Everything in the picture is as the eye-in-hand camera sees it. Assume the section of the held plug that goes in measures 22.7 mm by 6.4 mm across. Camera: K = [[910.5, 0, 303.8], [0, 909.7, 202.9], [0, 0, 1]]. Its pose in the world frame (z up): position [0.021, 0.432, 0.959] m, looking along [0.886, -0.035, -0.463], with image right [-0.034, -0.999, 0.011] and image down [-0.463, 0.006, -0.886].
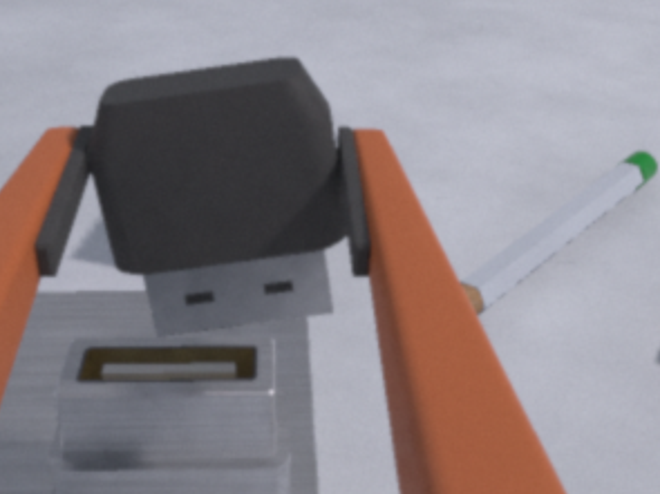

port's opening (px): (168, 363)
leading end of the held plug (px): (246, 313)
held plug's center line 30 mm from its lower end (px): (204, 94)
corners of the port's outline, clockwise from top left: (88, 349), (254, 347), (253, 378), (78, 380)
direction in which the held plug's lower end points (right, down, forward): [0.14, 0.90, 0.42]
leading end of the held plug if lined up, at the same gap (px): (164, 301)
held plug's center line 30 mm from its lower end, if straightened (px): (241, 96)
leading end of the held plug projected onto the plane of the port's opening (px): (247, 376)

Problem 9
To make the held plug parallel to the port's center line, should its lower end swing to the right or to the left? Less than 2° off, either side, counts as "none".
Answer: left

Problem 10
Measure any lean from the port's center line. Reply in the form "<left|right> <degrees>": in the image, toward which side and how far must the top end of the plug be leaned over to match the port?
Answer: right 8

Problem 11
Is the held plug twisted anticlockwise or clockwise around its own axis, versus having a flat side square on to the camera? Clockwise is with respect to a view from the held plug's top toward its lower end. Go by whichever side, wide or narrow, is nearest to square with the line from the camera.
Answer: clockwise

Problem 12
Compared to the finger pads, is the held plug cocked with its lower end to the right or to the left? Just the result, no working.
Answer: right

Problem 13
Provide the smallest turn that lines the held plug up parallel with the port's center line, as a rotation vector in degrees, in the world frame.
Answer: [8, -3, 0]

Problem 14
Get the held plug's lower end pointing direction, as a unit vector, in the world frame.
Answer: [-0.05, -0.15, -0.99]

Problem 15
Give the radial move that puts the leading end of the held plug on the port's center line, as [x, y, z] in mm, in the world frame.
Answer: [3.0, 10.9, 0.0]

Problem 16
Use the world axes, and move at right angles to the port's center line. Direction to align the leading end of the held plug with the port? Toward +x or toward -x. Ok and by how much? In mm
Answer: +x, 3.0 mm

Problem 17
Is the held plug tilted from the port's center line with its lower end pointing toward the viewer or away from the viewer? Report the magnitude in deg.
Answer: toward, 4°

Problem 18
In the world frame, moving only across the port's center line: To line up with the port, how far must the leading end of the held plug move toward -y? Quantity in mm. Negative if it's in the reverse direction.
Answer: -10.9

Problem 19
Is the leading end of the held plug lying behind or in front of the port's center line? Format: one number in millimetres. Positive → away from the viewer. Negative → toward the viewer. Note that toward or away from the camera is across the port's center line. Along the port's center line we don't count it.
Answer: -4.0

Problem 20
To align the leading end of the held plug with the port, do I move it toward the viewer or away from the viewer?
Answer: away
